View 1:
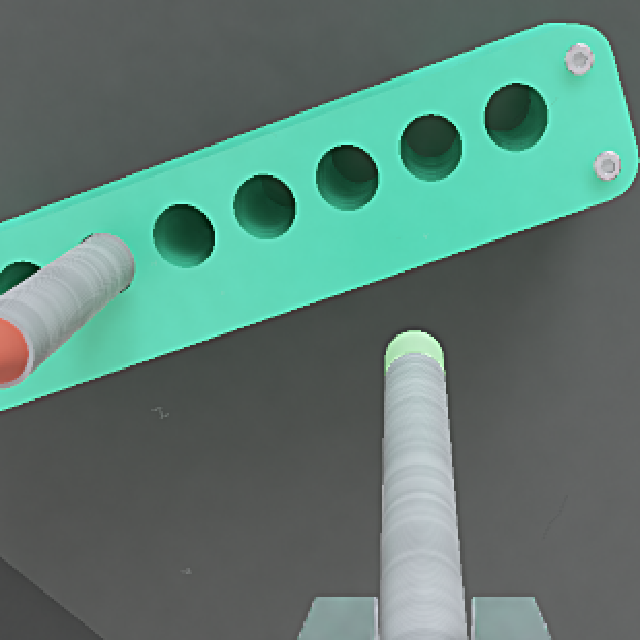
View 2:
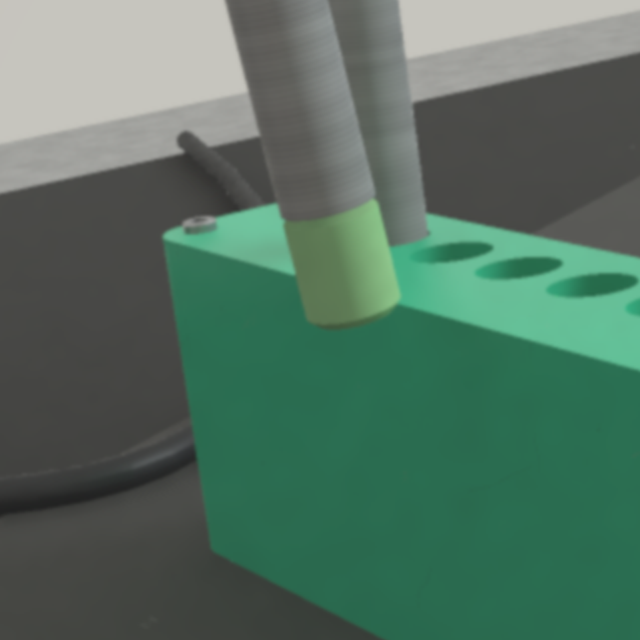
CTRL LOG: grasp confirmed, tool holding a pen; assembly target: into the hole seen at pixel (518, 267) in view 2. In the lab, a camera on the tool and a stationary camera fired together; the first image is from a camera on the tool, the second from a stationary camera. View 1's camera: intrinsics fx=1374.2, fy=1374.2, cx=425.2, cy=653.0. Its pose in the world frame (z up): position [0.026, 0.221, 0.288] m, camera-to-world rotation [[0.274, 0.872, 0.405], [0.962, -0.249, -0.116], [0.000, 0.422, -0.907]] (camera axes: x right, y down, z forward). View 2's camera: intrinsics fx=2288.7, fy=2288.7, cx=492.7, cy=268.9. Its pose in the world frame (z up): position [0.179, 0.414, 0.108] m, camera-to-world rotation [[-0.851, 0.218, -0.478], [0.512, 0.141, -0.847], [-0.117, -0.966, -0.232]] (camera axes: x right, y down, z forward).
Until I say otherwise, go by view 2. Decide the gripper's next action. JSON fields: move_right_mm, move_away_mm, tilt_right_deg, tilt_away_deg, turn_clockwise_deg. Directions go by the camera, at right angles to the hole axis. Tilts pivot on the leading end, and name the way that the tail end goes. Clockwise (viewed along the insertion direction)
{"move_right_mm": 18.6, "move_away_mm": 29.8, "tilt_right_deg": 6, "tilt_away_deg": 2, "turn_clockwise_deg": 0}
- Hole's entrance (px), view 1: [264, 207]
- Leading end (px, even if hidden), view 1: [414, 357]
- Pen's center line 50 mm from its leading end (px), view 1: [417, 474]
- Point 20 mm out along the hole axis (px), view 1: [251, 223]
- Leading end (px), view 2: [355, 315]
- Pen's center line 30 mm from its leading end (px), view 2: [286, 40]
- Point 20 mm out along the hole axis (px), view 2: [499, 101]
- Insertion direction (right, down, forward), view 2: [0.12, 0.97, 0.23]
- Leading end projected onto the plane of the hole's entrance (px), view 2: [361, 354]
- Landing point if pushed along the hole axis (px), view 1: [414, 352]
